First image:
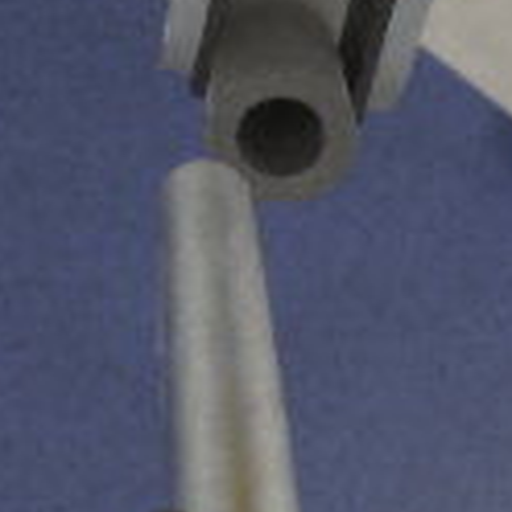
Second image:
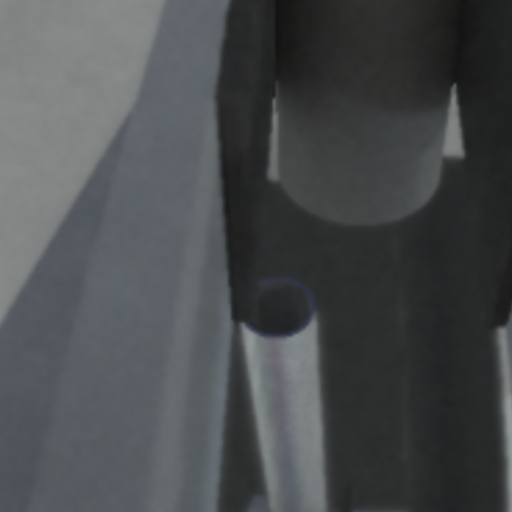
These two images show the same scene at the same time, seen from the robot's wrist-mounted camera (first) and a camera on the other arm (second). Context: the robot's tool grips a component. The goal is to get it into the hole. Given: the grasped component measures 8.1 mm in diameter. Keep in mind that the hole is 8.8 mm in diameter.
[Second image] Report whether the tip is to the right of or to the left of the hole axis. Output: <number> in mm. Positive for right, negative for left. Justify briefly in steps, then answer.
Tip at [277, 307], hole at [358, 168]
Gap along the axis ≈ 20.8 mm
Pushed straight in, it lands at [276, 166]
Its miss has a component of 82.5 px left
Scale that way ≈ 11.04 px/mm
Offset = 82.5 / 11.04 = 7.5 mm
Answer: -7.5

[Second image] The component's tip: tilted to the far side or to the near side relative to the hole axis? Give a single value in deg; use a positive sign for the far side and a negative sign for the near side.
-1
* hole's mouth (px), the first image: [281, 137]
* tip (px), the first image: [203, 202]
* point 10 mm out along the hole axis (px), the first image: [284, 174]
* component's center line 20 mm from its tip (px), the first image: [214, 314]
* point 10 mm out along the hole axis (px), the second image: [353, 241]
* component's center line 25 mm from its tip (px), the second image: [289, 423]
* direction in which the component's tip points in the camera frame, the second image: [-0.04, -0.79, -0.62]
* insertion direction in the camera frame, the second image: [0.01, -0.80, -0.60]
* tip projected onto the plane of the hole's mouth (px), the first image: [205, 122]

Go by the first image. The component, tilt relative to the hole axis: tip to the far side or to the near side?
near side

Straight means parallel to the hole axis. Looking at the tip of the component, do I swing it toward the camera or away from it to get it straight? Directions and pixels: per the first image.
Away
